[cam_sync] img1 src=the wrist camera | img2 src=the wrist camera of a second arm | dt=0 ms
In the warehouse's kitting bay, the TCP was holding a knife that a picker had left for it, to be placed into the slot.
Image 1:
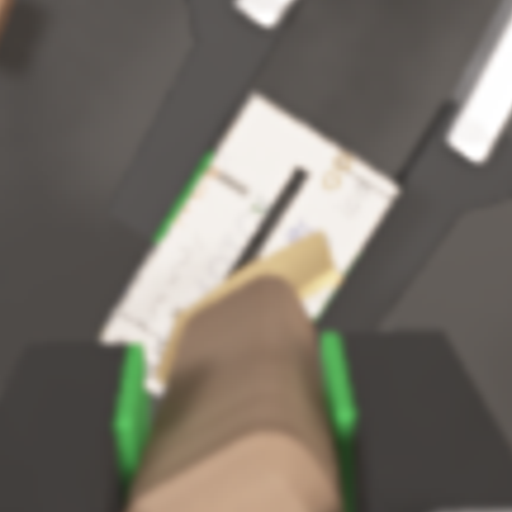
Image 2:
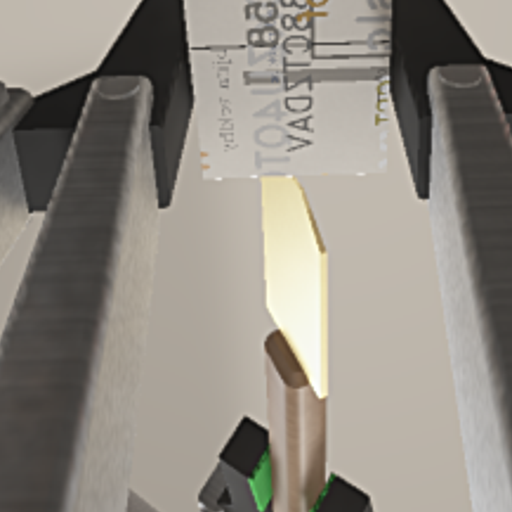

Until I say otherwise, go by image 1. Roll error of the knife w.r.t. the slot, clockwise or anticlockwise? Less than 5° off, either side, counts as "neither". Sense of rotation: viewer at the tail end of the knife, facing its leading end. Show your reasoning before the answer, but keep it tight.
Across its leading end, its midline runs from (225, 281) to (277, 251)
Matched to the slot, that would run from (235, 291) to (267, 241)
So it's rolled about 26° clockwise
Answer: clockwise
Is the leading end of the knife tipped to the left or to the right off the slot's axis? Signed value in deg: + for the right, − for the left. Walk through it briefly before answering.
Leading end at (251, 266)
50 mm back along its center line: (246, 336)
If it were straight, that would be at (255, 333)
The difference has a component of 9.5 px to the left
At about 9.17 px/mm, that's 9.5 / 9.17 = 1.0 mm
Its tail end leans asin(1.0 / 50) = 1° that way, so its leading end points to the right
Answer: +1
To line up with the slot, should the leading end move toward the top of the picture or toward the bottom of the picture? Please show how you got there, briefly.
Leading end at (251, 266), slot at (260, 238)
Gap along the axis ≈ 16.5 mm
Pushed straight in, it lands at (250, 251)
Its miss has a component of 12.8 px toward the bottom of the picture
Scale that way ≈ 6.46 px/mm
Offset = 12.8 / 6.46 = 2.0 mm
Answer: up
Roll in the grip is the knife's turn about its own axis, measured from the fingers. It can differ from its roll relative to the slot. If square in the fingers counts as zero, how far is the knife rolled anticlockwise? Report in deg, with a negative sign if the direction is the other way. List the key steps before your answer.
Across its leading end, its midline runs from (225, 281) to (277, 251)
Square in the fingers, that would run from (221, 267) to (281, 265)
So it's rolled about 29° anticlockwise
Answer: +29
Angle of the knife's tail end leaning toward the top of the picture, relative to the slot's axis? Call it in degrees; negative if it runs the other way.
0
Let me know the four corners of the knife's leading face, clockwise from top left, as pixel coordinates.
(224, 279), (275, 249), (278, 253), (227, 283)
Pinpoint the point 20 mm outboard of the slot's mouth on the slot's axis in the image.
(262, 256)
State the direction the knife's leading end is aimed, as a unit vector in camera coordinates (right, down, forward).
[0.03, -0.18, 0.98]
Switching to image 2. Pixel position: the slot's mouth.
(288, 104)
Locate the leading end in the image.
(290, 174)
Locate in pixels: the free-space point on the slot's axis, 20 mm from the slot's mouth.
(292, 199)
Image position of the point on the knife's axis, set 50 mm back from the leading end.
(295, 361)
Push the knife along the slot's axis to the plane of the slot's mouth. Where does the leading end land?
(287, 96)
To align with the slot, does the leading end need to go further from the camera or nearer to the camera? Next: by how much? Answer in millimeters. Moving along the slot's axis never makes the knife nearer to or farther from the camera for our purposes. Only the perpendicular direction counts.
nearer, 2.5 mm
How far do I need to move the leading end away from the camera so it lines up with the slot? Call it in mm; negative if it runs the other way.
-2.5
